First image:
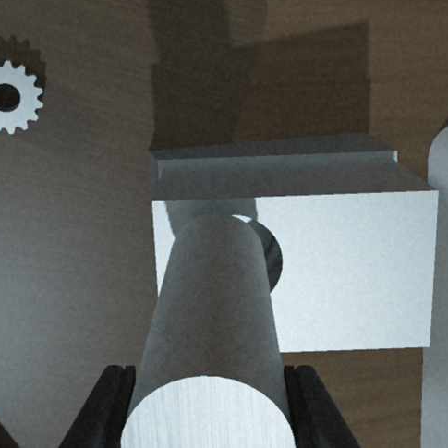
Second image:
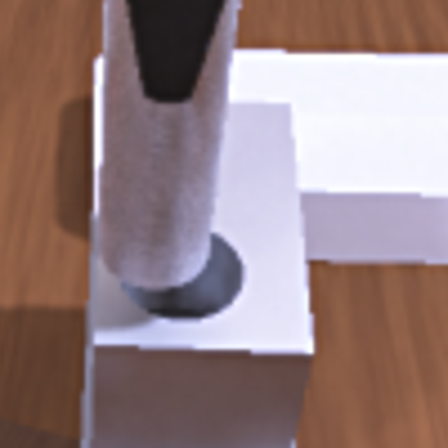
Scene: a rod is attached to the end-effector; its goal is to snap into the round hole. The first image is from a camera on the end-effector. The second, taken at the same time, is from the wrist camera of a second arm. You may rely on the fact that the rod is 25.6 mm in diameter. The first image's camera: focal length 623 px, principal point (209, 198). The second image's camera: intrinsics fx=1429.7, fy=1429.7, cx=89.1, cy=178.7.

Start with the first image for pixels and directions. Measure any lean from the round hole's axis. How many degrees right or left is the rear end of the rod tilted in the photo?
2° left.
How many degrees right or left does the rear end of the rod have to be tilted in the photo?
2° right.
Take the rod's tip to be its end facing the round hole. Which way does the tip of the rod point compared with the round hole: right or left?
Right
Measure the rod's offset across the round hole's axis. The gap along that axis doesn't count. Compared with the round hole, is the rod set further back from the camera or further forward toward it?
Further forward
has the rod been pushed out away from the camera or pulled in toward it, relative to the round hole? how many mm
pulled in toward the camera, 7 mm
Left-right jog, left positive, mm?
-4 mm
